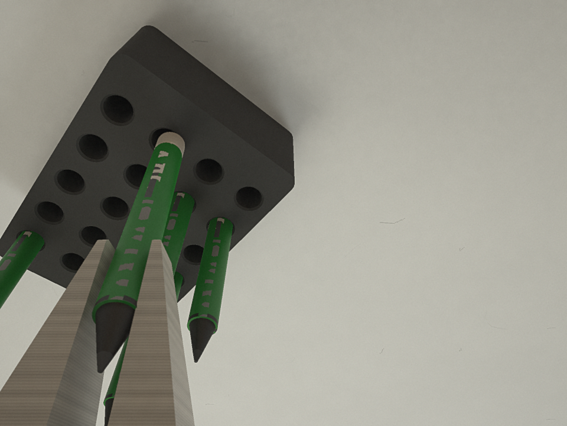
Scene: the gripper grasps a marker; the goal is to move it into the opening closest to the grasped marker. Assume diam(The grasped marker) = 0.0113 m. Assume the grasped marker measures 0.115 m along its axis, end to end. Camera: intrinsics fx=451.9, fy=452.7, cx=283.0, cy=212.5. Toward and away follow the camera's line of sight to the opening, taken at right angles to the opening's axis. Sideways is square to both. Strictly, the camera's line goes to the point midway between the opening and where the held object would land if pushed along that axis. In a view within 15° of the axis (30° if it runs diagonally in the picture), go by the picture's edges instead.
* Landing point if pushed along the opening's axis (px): x=171, y=143
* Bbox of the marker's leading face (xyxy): [160, 133, 182, 153]
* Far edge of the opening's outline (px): x=160, y=153
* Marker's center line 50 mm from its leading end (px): x=151, y=206
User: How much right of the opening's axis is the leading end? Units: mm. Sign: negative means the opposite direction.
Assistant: 2.6
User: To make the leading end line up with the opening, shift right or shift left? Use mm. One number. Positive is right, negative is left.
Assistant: -2.6
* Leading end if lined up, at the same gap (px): x=164, y=142
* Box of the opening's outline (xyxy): [150, 129, 179, 154]
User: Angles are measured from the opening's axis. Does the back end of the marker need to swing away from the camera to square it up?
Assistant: Yes
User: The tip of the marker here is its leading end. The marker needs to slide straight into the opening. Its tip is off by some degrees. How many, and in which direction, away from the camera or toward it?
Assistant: 5 degrees, away from the camera.
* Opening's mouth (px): x=165, y=142
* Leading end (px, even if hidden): x=171, y=143
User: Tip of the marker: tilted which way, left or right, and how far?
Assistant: 3° to the left
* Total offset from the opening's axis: 2.7 mm
